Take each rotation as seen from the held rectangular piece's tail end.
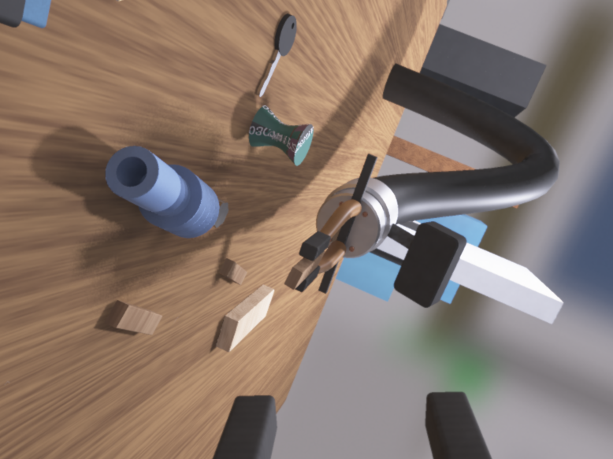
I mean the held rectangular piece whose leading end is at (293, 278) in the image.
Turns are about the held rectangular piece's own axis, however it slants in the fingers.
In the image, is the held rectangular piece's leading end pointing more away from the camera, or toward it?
toward

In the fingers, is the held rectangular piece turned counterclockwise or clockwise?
counterclockwise

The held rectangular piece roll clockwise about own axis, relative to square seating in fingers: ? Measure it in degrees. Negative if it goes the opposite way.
-8
